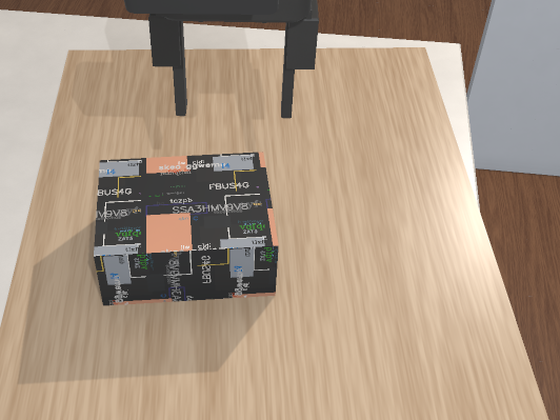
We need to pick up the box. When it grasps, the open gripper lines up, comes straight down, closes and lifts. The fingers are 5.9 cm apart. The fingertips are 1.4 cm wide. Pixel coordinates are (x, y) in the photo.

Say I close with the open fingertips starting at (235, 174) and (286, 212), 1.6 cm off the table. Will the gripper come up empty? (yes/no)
yes
